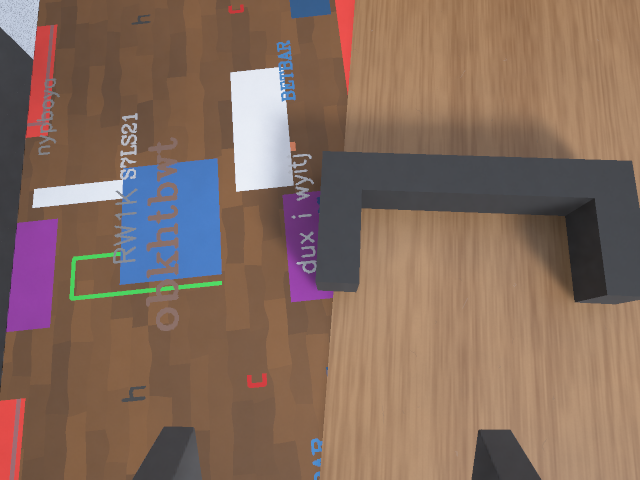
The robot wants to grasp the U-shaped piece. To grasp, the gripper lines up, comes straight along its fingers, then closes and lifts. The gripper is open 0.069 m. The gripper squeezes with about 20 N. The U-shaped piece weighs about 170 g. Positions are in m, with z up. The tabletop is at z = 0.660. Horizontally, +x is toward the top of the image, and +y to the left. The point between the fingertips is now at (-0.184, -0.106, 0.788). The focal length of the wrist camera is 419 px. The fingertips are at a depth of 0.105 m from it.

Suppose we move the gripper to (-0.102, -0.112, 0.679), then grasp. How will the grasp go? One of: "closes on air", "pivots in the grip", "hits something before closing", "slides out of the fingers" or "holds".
holds
